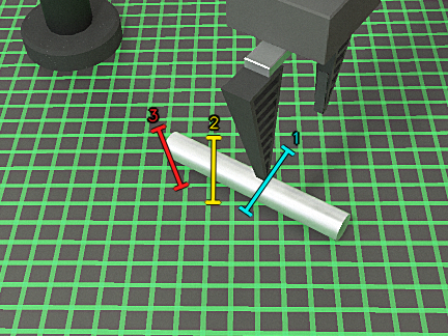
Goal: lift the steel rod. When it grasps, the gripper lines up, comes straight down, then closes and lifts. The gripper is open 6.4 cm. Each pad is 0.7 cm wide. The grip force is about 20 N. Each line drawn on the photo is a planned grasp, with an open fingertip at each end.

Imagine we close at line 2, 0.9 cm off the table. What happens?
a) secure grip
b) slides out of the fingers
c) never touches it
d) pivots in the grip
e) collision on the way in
d
